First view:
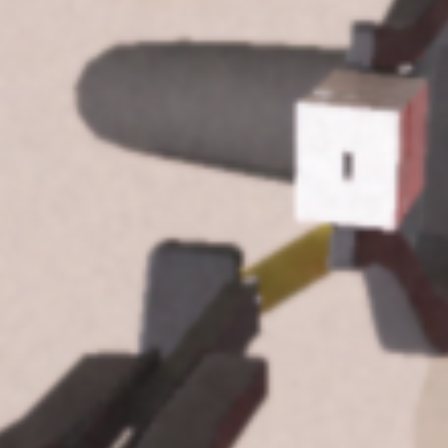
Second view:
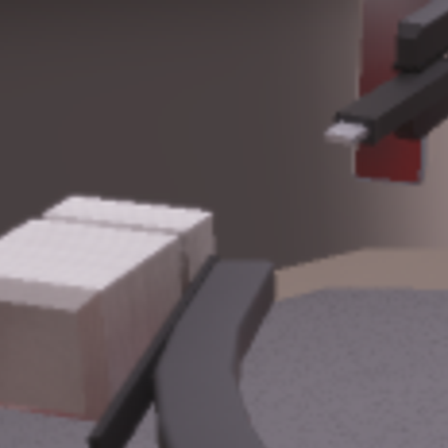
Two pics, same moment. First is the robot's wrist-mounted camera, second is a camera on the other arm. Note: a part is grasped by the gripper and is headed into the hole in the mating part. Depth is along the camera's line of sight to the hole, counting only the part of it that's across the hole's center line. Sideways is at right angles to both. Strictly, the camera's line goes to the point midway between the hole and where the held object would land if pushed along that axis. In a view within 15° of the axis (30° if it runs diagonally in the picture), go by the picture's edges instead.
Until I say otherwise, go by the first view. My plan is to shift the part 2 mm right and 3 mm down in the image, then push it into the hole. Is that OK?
No. That move goes the wrong way. Turn the part 4 degrees clockwise, as seen from its tail end. Move the part 2 mm right and 3 mm up in the image. Then push it straight in.
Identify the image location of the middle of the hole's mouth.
[348, 167]
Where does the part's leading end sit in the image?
[254, 292]
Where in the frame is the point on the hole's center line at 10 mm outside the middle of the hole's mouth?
[332, 186]
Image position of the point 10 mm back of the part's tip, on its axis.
[230, 323]
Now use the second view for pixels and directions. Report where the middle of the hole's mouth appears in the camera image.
[148, 264]
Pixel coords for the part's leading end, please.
[339, 139]
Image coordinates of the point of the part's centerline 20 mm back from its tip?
[398, 100]
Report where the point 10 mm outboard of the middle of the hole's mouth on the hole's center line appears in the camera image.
[193, 232]
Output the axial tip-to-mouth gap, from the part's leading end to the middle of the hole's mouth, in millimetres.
44
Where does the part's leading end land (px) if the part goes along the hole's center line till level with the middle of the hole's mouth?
[174, 256]
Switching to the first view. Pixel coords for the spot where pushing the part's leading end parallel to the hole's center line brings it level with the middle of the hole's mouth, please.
[338, 188]
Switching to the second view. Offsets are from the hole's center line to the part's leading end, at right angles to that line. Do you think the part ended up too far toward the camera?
Yes
